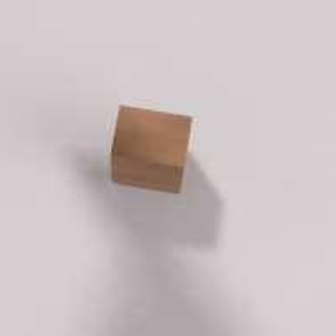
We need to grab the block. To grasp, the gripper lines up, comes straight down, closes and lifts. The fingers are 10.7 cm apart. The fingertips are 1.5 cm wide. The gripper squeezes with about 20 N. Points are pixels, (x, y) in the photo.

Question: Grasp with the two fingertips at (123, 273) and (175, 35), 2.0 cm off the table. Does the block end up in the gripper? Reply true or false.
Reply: true
